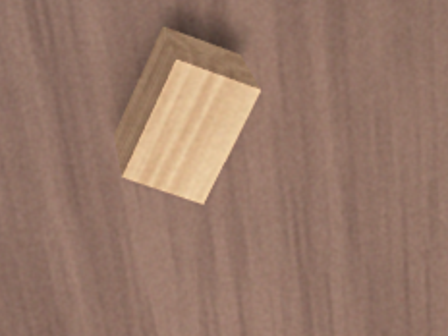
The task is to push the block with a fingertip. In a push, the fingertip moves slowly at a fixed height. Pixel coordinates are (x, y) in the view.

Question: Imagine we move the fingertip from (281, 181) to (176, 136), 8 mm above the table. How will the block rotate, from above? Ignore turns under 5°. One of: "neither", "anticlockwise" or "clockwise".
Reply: clockwise
